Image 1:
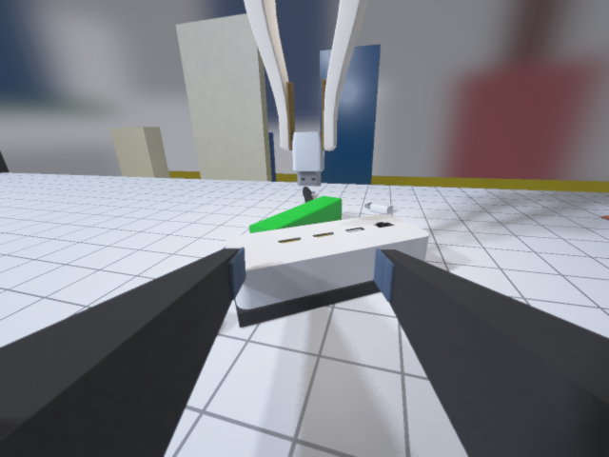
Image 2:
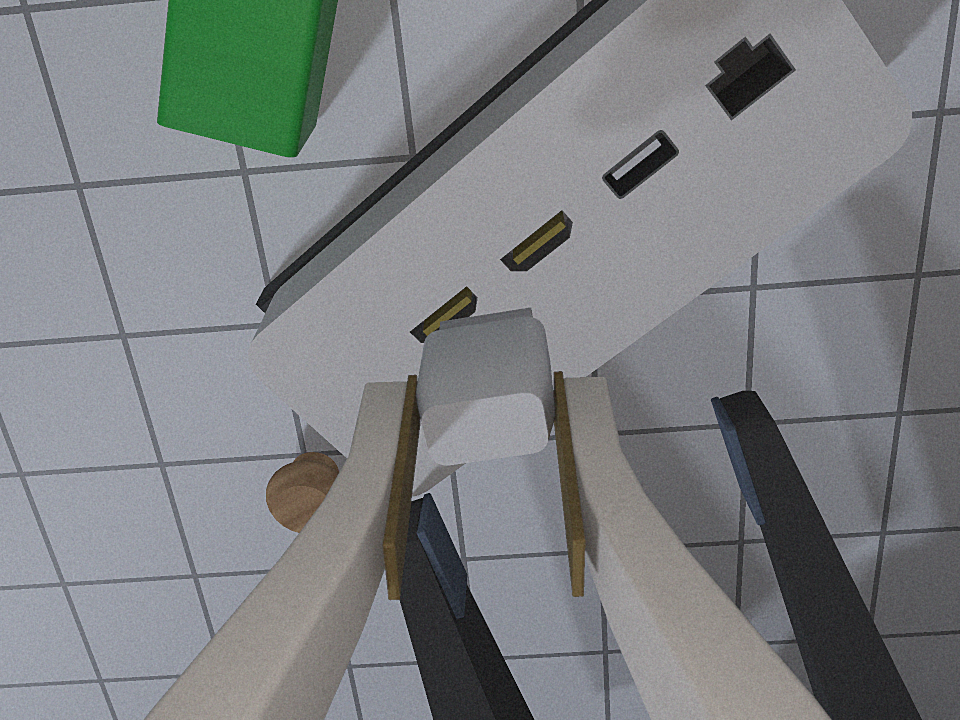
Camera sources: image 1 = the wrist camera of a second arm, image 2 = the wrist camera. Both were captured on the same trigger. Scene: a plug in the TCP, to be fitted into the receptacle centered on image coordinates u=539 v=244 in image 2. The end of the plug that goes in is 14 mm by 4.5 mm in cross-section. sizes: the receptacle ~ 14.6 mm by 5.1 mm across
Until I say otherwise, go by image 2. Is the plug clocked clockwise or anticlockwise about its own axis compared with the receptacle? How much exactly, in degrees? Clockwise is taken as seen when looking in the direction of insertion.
Clockwise, 31°

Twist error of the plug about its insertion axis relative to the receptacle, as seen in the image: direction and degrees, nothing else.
clockwise 31°

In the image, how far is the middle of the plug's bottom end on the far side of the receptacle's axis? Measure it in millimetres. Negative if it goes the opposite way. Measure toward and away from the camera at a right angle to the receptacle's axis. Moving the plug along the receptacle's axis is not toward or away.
0

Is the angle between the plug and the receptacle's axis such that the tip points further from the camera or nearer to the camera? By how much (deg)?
Further, 1°

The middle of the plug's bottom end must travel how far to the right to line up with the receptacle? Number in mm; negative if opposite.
9

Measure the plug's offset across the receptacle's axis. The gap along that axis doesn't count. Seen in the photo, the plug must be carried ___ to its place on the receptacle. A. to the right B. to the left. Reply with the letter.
A
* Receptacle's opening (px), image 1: (323, 234)
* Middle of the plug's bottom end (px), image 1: (309, 185)
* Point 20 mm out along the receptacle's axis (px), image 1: (324, 204)
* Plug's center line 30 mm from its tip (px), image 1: (308, 132)
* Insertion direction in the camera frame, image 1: [0.02, 0.93, 0.36]
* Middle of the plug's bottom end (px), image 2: (488, 327)
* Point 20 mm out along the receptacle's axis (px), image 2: (544, 290)
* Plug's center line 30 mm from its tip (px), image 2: (485, 428)
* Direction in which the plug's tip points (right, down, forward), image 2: [0.02, -0.45, 0.89]
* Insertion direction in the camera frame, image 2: [0.01, -0.48, 0.88]
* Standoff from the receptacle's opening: 31 mm
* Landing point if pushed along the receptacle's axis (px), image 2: (489, 250)
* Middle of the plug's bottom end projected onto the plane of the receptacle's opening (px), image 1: (309, 233)

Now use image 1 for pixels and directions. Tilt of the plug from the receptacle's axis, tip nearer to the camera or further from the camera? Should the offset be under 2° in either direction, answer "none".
none
